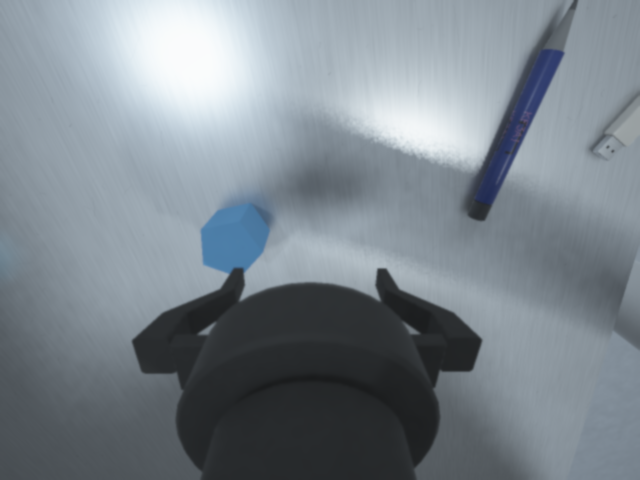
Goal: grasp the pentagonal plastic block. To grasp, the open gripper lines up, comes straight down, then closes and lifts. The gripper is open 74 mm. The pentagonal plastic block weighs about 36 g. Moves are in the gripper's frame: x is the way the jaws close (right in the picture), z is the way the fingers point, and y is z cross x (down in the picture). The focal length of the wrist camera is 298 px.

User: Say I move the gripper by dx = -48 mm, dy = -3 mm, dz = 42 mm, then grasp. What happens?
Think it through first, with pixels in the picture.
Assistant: Open fingertips: [185, 239] and [295, 240]
Their height above the table: 22 mm
Way in: clear.
The fingers overlap it by 14 mm from their tips.
Width at the pads: 38 mm
Once gripped, the pads press on it head-on.
Weight: about 36 g
Center of mass: [236, 238], 2 mm horizontally from the middle of where it's gripped
The pads can hold that.
Answer: It's held firmly, and lifts cleanly.

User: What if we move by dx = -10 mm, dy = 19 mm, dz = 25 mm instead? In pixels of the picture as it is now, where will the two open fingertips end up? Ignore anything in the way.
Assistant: [239, 281] and [351, 281]

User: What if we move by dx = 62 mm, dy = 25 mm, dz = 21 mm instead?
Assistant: [347, 292] and [457, 292]

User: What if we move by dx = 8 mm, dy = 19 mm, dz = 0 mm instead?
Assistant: [261, 304] and [386, 304]
